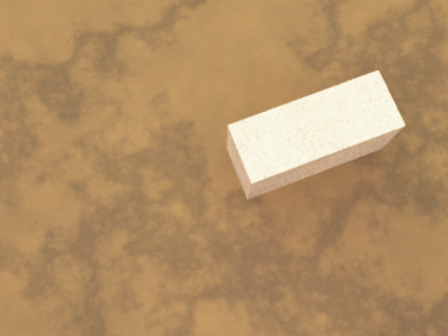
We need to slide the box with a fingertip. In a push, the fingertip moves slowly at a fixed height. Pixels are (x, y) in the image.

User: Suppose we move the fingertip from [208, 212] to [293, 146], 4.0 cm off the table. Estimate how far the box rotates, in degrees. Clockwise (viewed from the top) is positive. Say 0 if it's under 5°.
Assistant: 0
